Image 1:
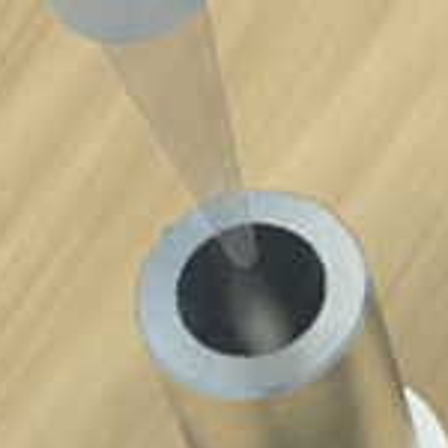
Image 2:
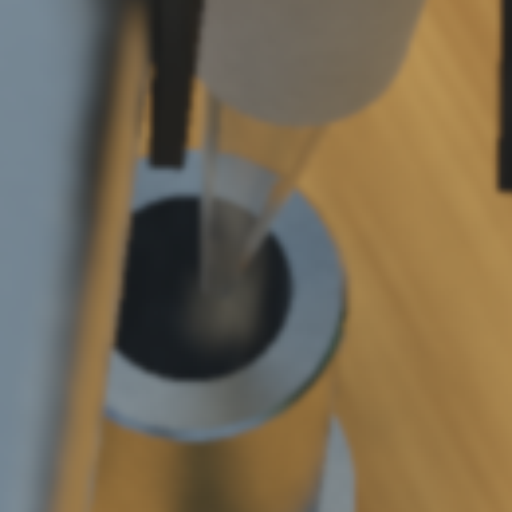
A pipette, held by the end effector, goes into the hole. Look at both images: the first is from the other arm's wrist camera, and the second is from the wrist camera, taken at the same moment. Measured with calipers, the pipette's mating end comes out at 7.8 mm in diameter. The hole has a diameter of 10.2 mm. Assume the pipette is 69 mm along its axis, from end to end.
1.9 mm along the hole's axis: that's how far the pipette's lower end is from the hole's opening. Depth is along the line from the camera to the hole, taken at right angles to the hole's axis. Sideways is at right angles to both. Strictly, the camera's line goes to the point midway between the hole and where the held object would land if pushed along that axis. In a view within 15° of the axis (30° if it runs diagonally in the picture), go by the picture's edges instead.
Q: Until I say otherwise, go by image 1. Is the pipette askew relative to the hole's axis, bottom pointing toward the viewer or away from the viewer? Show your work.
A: Bottom at (245, 258)
20 mm back along its center line: (175, 81)
If it were straight, that would be at (188, 99)
The difference has a component of 22.3 px away from the viewer
At about 13.81 px/mm, that's 22.3 / 13.81 = 1.6 mm
Its back end leans asin(1.6 / 20) = 5° that way, so its bottom points toward the viewer
So: toward
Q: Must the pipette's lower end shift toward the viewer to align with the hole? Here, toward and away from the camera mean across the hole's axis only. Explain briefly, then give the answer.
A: Image 1: bottom at (245, 258), hole at (251, 289)
Image 2: bottom at (216, 284), hole at (191, 287)
Let g be the gap along the axis, d the offset away from image 1's camera, and s the offset to the right in image 1
s ≈ 0.3 mm
In image 1 it looks 2.1 mm out along the axis: 0.5 g + 0.87 d = 2.1
In image 2 it looks 1.2 mm across the axis (right is positive): 0.98 d - 0.22 s = 1.2
Solving: g = 2.0 mm, d = 1.3 mm
So: yes
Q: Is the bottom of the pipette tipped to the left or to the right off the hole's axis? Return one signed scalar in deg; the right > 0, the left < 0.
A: 1
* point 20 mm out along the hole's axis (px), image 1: (196, 135)
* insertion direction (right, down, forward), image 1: [0.03, 0.45, 0.89]
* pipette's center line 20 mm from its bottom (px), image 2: (264, 120)
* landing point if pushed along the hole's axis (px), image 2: (215, 299)
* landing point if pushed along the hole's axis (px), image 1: (249, 271)
